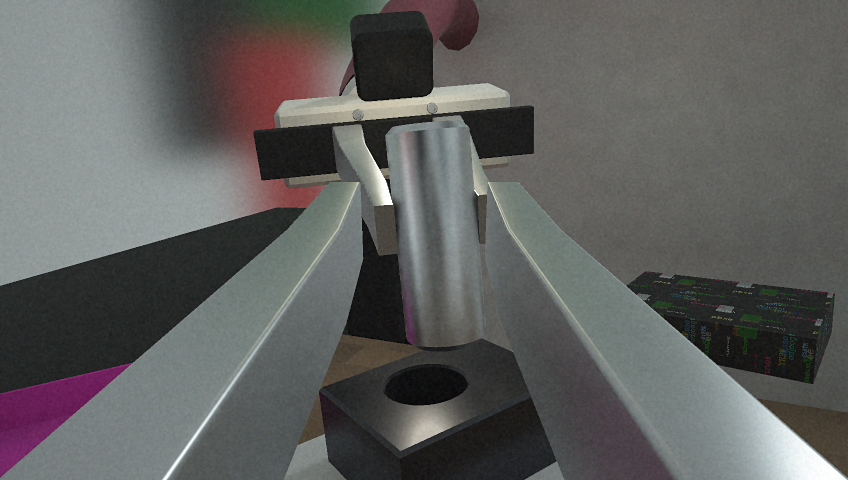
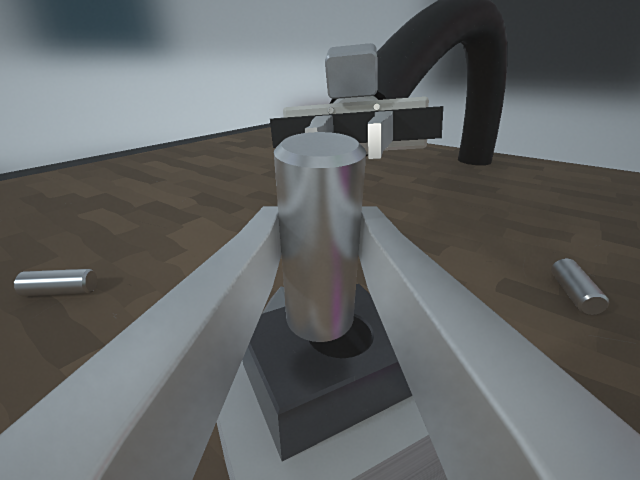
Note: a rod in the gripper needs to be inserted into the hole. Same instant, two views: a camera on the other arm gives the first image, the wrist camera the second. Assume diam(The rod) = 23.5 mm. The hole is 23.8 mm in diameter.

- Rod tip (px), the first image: (446, 340)
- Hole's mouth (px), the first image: (425, 383)
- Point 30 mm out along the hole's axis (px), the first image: (416, 284)
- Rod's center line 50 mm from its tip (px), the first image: (430, 169)
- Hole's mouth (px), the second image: (340, 332)
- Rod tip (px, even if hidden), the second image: (319, 319)
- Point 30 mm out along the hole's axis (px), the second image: (342, 265)
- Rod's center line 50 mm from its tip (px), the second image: (320, 189)
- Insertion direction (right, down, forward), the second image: [0.00, 0.88, 0.47]
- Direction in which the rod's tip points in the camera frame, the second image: [0.00, 0.84, 0.55]
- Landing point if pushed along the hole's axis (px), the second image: (319, 341)
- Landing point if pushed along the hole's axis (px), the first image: (449, 372)
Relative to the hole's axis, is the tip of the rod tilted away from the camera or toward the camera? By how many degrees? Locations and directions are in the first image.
Toward, 5°
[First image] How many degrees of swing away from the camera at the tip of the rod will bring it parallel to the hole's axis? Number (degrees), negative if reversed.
5
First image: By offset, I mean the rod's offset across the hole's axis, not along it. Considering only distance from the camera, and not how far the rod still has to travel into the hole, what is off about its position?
It is too far from the camera
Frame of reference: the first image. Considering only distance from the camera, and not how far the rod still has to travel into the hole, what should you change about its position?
Move it closer to the camera
